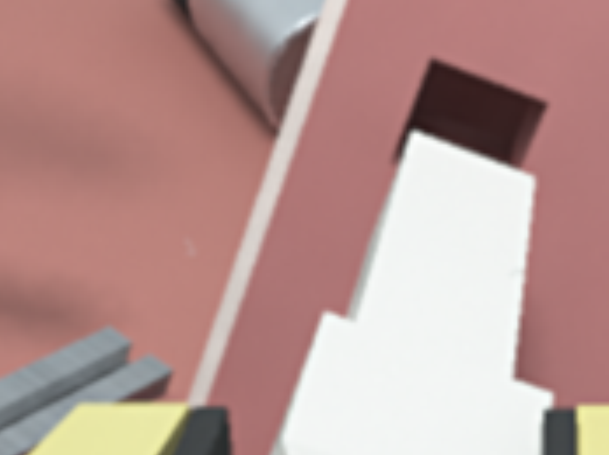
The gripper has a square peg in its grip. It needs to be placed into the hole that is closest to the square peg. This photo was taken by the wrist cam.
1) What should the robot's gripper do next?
It's lined up and straight, so push it straight in.
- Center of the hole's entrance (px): (468, 133)
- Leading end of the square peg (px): (451, 208)
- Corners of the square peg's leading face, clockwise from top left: (412, 131), (534, 177), (488, 282), (370, 238)
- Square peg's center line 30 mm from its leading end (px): (413, 386)
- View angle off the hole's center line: 24°
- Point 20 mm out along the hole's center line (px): (448, 222)
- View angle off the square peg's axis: 26°
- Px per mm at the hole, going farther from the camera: 9.2
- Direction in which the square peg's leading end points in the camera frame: [0.05, -0.47, 0.88]
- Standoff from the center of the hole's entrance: 16.7 mm
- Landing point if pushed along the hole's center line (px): (467, 135)
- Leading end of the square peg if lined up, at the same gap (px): (451, 206)
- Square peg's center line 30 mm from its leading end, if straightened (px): (412, 386)
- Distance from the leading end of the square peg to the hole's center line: 0.2 mm
